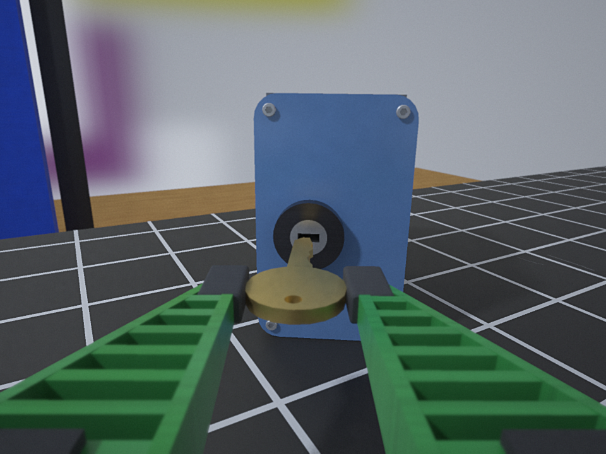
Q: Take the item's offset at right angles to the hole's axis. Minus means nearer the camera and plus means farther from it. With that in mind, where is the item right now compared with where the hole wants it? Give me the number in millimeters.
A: -2.5 mm
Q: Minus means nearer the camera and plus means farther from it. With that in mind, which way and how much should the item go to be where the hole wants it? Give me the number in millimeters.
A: +2.5 mm
